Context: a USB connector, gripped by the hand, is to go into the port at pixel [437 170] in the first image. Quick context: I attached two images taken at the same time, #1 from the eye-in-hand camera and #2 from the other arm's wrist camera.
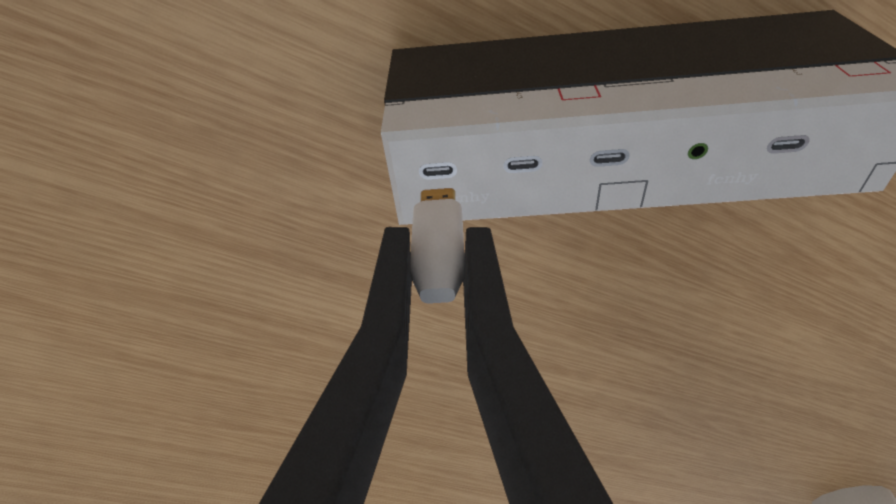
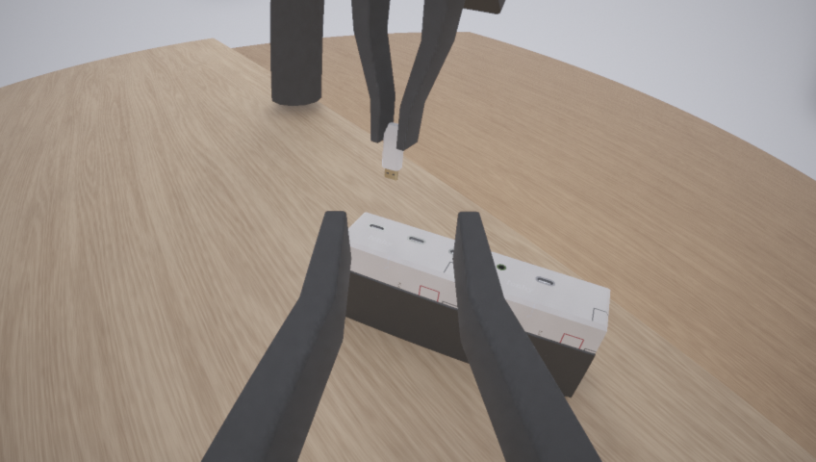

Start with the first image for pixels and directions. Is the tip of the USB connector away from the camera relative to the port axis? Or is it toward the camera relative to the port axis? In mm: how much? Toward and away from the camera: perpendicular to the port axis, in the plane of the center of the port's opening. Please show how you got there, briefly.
The first image: tip at x=437, y=192, port at x=437, y=170
The second image: tip at x=391, y=178, port at x=376, y=227
Let g be the gap along the axis, d the offset away from the first image's camera, and s the offset to the right in the first image
s ≈ 0.0 mm
In the first image it looks 5.0 mm out along the axis: 0.58 g + 0.82 d = 5.0
In the second image it looks 28.0 mm out along the axis: 0.83 g - 0.48 d - 0.29 s = 28.0
Solving: g = 26.4 mm, d = -12.6 mm
=> Toward, 12.6 mm

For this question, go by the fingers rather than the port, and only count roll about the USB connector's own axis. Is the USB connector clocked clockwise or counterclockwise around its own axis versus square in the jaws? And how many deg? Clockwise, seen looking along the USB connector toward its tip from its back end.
Counterclockwise, 6 degrees

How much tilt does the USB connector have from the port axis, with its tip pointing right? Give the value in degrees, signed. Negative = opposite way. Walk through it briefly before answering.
Tip at x=437, y=192
30 mm back along its center line: x=437, y=286
If it were straight, that would be at x=437, y=286
The difference has a component of 0.1 px right
At about 5.13 px/mm, that's 0.1 / 5.13 = 0.0 mm
Its back end leans asin(0.0 / 30) = 0° that way
=> 0

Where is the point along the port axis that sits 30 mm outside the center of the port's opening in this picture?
x=437, y=240

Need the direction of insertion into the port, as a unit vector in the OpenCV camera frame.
[-0.01, -0.69, 0.72]

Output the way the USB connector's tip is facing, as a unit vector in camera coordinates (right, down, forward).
[-0.01, -0.69, 0.72]

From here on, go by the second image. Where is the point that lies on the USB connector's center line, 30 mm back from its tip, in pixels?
x=394, y=128

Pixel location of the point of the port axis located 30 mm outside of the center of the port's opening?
x=379, y=181

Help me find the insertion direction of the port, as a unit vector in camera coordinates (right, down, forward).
[-0.08, 0.82, 0.56]

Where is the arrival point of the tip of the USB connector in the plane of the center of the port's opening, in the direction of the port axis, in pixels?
x=388, y=217

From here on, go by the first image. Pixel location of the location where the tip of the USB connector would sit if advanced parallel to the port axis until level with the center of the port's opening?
x=438, y=133

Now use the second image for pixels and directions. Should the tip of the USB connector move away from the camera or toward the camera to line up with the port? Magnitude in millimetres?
Toward, 10.8 mm
